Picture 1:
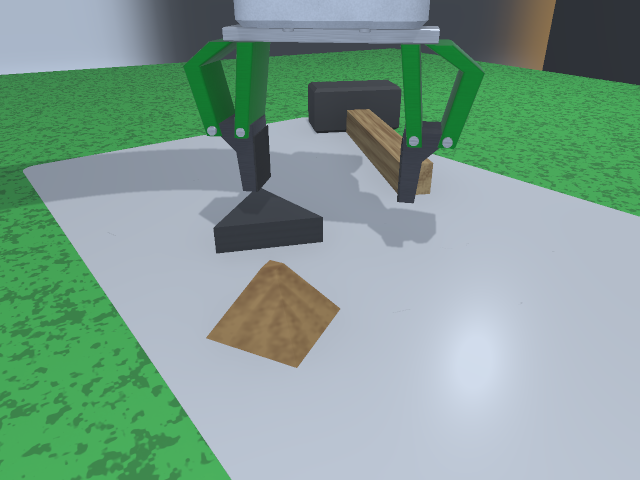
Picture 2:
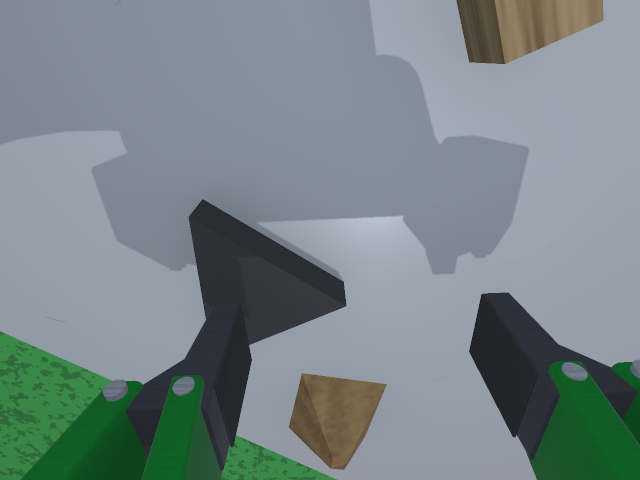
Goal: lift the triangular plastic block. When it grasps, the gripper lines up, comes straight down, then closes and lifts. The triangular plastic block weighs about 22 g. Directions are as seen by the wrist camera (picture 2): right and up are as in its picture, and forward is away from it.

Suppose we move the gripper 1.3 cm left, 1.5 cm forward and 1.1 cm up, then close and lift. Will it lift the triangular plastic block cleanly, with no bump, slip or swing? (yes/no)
no

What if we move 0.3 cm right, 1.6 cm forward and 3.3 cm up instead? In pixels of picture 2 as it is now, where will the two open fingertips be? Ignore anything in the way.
(265, 229) and (464, 220)

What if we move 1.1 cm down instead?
(245, 367) and (473, 358)

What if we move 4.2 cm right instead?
(377, 333) and (606, 324)

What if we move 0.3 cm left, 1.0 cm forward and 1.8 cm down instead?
(244, 377) and (453, 369)
